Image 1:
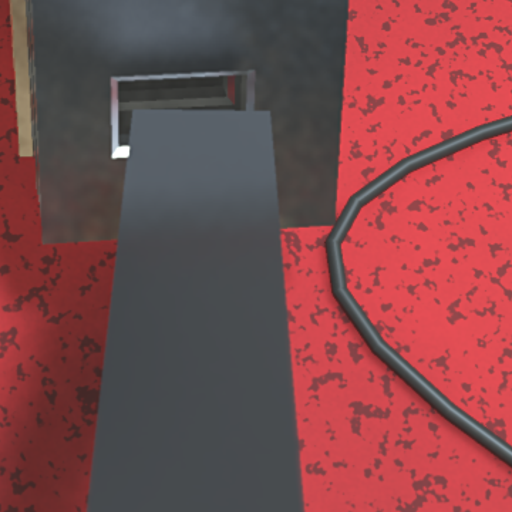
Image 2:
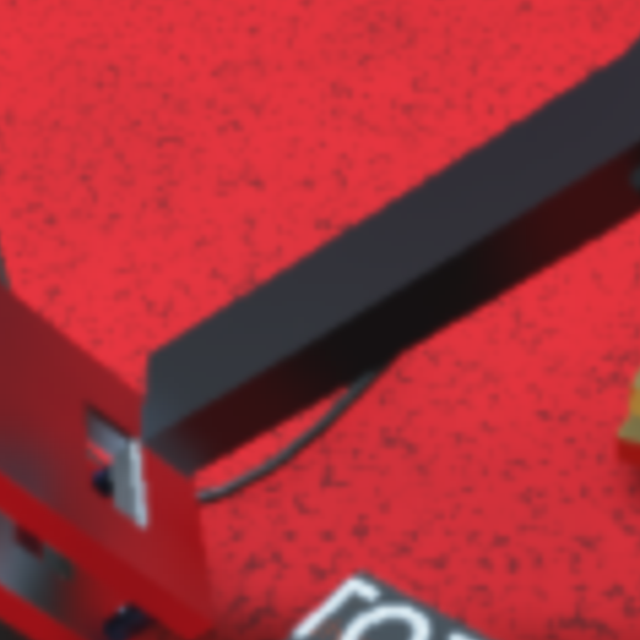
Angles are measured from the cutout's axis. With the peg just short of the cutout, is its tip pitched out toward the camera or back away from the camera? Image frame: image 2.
Back away from the camera
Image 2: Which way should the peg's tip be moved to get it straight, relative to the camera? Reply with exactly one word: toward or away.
toward
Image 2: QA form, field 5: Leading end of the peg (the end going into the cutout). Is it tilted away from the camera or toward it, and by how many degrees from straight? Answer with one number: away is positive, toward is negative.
7.2°
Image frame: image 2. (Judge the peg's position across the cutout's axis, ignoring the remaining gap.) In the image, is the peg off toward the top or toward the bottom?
Top
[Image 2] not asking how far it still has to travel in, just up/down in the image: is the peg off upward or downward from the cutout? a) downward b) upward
b
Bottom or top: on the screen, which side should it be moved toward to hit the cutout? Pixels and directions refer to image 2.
bottom
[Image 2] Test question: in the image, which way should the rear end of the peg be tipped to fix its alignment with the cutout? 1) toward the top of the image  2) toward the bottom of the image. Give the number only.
1
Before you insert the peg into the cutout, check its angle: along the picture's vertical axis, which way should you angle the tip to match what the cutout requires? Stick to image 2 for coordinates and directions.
Down
